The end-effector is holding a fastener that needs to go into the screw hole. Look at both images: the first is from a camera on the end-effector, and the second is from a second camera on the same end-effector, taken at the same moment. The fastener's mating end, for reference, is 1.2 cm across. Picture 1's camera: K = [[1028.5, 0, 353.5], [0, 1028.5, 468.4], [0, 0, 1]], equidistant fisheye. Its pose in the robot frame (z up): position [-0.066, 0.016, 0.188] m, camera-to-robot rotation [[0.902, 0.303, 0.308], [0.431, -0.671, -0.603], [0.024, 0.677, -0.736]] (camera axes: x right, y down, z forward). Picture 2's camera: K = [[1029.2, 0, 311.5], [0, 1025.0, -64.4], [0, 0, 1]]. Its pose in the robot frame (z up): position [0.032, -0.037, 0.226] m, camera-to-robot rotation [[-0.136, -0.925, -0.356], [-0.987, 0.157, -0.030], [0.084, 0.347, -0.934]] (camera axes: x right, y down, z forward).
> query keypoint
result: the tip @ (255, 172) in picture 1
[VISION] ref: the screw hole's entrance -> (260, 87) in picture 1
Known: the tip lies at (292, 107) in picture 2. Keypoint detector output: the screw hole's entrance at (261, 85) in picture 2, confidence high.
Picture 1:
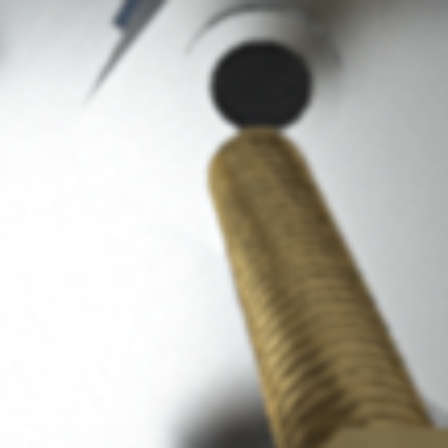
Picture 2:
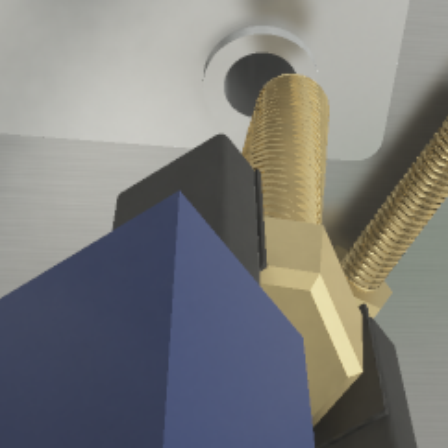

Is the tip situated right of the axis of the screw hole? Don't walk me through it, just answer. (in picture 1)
Yes
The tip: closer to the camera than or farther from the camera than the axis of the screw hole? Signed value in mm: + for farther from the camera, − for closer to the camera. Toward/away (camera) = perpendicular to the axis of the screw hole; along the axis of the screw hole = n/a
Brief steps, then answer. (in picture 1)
Picture 1: tip at (255, 172), screw hole at (260, 87)
Picture 2: tip at (292, 107), screw hole at (261, 85)
Let g be the gap along the axis, d the offset away from picture 1's camera, and s the offset to the right in picture 1
s ≈ 0.8 mm
In picture 1 it looks 9.7 mm out along the axis: 0.37 g + 0.93 d - 0.01 s = 9.7
In picture 2 it looks 3.8 mm out along the axis: 0.48 g - 0.31 d - 0.82 s = 3.8
Solving: g = 12.7 mm, d = 5.4 mm
Final answer: 5.4
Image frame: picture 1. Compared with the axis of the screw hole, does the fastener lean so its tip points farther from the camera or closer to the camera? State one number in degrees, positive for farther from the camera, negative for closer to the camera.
3
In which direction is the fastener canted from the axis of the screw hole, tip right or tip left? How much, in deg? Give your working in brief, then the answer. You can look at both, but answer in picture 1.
Tip at (255, 172)
30 mm back along its center line: (308, 312)
If it were straight, that would be at (237, 320)
The difference has a component of 69.6 px right
At about 11.15 px/mm, that's 69.6 / 11.15 = 6.2 mm
Its back end leans asin(6.2 / 30) = 12° that way, so its tip points left
Final answer: 12 deg left
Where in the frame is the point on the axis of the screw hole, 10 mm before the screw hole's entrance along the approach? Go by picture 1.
(256, 119)
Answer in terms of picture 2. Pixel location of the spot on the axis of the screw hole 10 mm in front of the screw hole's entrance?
(263, 115)
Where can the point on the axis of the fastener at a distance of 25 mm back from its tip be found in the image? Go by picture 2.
(281, 170)
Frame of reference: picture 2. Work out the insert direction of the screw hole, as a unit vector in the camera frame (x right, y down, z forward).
[-0.08, -0.35, 0.93]
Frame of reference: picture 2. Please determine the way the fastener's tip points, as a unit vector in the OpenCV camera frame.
[0.04, -0.18, 0.98]
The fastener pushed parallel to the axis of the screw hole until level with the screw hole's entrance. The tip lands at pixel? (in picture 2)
(287, 69)
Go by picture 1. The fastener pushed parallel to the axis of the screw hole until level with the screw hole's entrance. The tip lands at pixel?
(261, 128)
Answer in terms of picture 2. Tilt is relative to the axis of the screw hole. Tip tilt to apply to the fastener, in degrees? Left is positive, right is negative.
+6°
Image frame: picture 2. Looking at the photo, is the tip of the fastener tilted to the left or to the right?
To the right.
